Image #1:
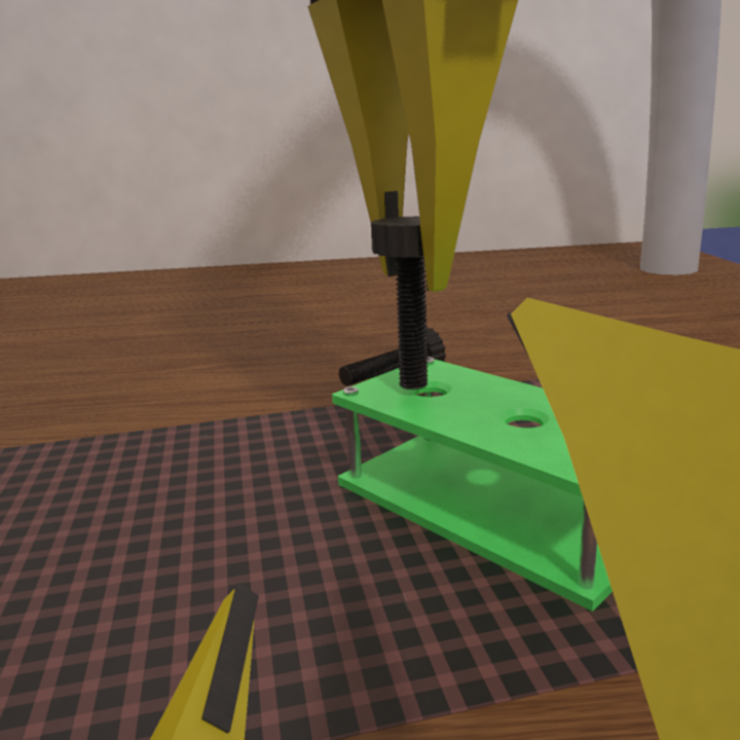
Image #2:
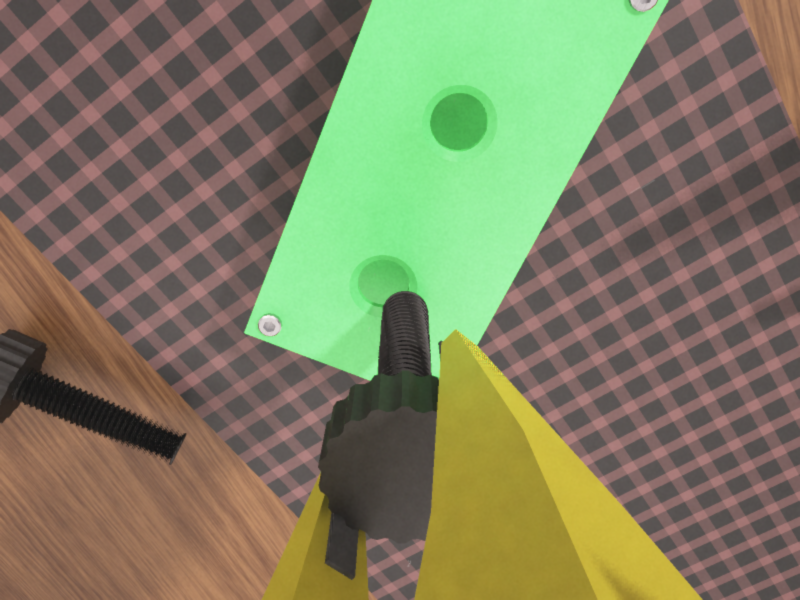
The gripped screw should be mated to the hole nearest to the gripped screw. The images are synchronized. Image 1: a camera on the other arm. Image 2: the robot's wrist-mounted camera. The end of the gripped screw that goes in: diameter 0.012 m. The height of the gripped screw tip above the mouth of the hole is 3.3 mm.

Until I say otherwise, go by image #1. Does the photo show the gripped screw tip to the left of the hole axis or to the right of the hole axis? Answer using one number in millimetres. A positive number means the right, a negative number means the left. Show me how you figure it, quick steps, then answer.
Tip at (413, 385), hole at (430, 388)
Gap along the axis ≈ 3.3 mm
Pushed straight in, it lands at (413, 392)
Its miss has a component of 16.7 px to the left
Scale that way ≈ 2.46 px/mm
Offset = 16.7 / 2.46 = 6.8 mm
Answer: -6.8
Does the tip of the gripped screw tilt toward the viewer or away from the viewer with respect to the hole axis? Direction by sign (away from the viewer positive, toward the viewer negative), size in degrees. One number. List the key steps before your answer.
Tip at (413, 385)
50 mm back along its center line: (410, 261)
If it were straight, that would be at (410, 261)
The difference has a component of 0.2 px away from the viewer
At about 0.51 px/mm, that's 0.2 / 0.51 = 0.4 mm
Its back end leans asin(0.4 / 50) = 0° that way
Answer: 0
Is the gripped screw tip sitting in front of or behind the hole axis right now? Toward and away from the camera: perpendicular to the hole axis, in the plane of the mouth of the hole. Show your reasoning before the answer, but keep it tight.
Image #1: tip at (413, 385), hole at (430, 388)
Image #2: tip at (405, 310), hole at (383, 286)
Let g be the gap along the axis, d the offset away from image #1's camera, and s the offset to the right in image #1
s ≈ -6.8 mm
In image #1 it looks 1.6 mm out along the axis: 0.93 g + 0.37 d = 1.6
In image #2 it looks 6.0 mm across the axis (right is positive): -0.92 d - 0.38 s = 6.0
Solving: g = 3.2 mm, d = -3.7 mm
Answer: in front
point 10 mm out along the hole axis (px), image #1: (430, 365)
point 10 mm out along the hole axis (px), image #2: (382, 303)
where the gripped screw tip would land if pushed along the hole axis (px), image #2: (405, 305)
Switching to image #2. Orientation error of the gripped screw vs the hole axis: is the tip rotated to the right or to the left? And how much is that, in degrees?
right, 1°
